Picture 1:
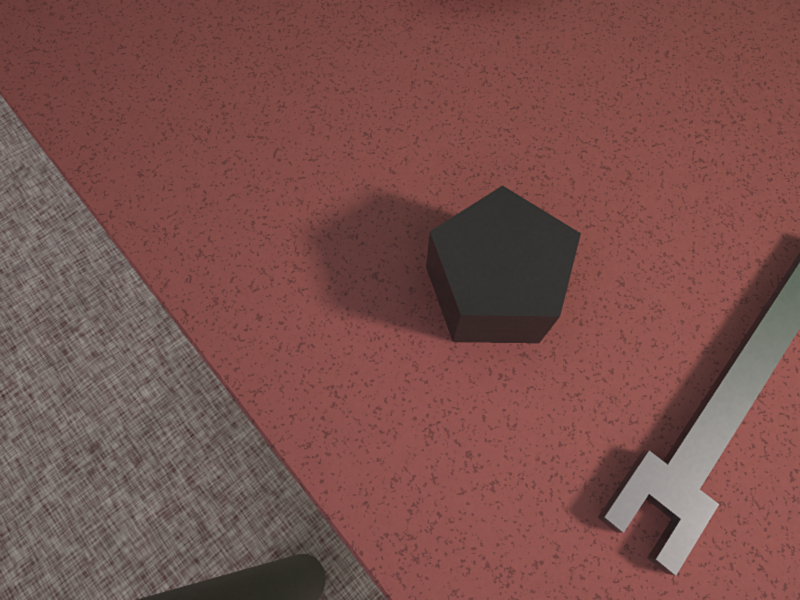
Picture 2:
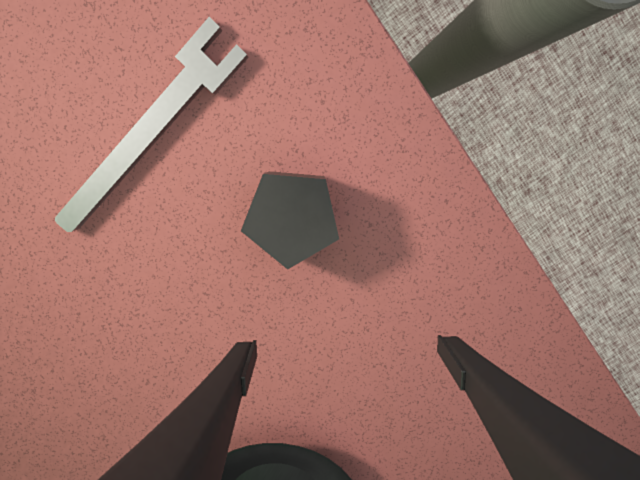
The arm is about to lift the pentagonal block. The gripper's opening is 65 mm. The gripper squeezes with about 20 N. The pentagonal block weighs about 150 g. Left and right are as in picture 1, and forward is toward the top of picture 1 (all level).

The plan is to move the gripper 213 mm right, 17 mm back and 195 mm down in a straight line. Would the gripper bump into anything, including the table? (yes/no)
no
